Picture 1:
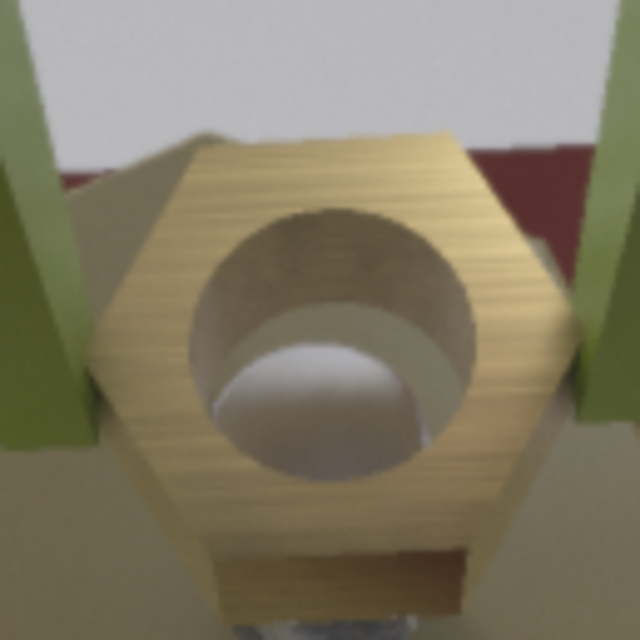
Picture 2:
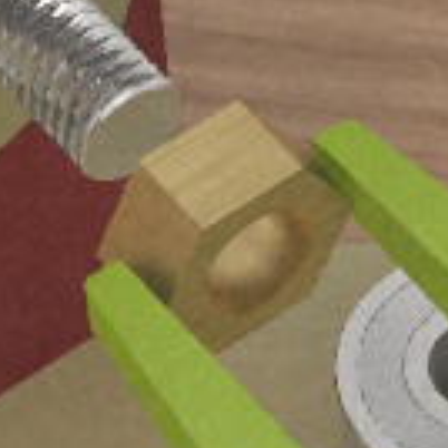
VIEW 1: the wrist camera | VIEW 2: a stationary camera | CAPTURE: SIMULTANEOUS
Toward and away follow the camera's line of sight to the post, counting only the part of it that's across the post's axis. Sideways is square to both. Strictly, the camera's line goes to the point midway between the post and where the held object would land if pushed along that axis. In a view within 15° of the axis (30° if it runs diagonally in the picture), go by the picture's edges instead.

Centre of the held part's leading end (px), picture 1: (335, 427)
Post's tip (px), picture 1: (315, 448)
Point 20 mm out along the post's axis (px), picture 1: (309, 331)
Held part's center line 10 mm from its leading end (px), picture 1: (333, 367)
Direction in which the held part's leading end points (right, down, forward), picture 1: [0.07, 0.16, 0.98]
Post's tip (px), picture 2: (133, 134)
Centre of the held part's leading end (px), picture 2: (192, 193)
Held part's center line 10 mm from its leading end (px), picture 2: (241, 244)
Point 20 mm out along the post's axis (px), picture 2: (229, 235)
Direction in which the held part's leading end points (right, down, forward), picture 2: [-0.61, -0.58, 0.54]
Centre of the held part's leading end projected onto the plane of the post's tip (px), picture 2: (144, 141)
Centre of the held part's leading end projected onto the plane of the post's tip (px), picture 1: (337, 483)
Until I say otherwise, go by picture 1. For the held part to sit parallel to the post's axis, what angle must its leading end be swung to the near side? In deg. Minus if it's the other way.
0
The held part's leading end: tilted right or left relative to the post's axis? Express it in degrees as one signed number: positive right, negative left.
0
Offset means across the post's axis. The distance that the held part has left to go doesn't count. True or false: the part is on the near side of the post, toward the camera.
True
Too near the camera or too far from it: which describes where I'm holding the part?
Too near the camera.
